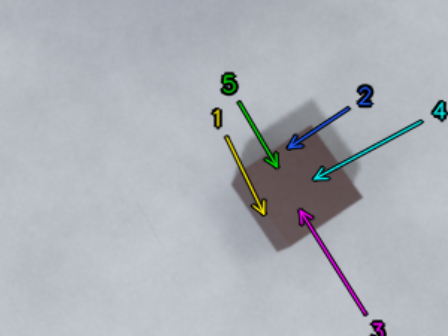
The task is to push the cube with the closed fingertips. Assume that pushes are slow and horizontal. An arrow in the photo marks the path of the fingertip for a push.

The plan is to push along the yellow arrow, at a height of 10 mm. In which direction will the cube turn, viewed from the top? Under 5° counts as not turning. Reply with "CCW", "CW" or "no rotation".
CCW
